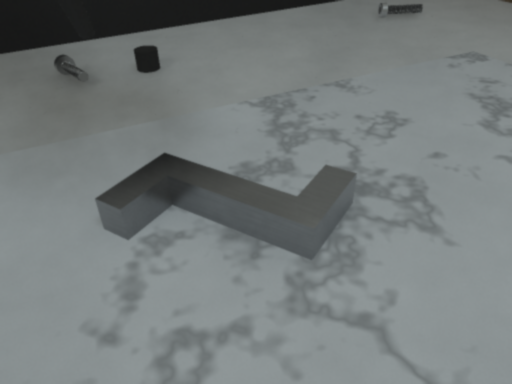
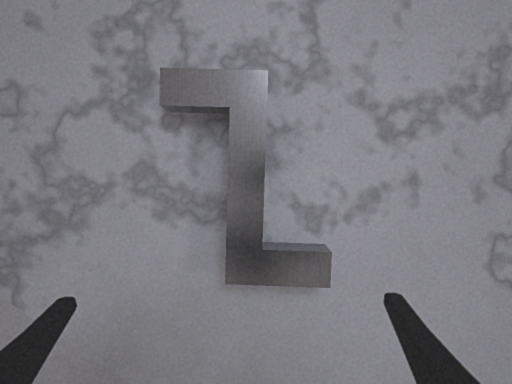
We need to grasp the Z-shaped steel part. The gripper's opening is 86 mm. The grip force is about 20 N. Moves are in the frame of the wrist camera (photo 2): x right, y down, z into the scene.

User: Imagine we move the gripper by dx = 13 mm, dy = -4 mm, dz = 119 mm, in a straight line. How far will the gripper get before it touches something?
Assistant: About 111 mm

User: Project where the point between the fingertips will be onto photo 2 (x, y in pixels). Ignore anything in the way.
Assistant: [265, 234]

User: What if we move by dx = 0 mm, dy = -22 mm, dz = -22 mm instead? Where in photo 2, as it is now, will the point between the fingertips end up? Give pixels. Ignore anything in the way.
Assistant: [221, 231]

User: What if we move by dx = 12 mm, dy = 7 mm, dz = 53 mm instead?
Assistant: [266, 279]

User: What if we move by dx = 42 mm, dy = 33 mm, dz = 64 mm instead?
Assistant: [331, 328]

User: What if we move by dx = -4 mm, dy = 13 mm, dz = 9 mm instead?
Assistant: [217, 336]

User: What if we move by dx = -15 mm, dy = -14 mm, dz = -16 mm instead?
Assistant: [160, 261]

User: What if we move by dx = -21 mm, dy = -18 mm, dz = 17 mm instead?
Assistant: [170, 230]

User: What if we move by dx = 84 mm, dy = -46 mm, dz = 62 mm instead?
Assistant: [423, 158]

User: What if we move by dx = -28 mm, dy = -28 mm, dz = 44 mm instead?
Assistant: [168, 197]
